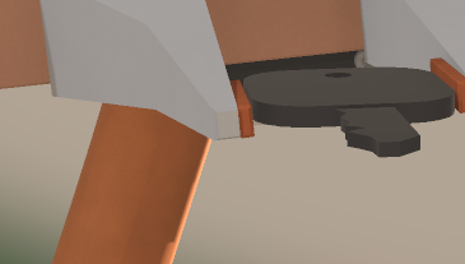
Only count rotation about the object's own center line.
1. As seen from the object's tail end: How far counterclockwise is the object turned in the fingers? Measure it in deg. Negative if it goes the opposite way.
4
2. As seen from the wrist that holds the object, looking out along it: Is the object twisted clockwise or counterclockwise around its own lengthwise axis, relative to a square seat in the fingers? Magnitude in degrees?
Counterclockwise, 4°
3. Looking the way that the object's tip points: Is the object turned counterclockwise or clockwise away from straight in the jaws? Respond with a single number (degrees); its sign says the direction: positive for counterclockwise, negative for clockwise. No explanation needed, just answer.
4
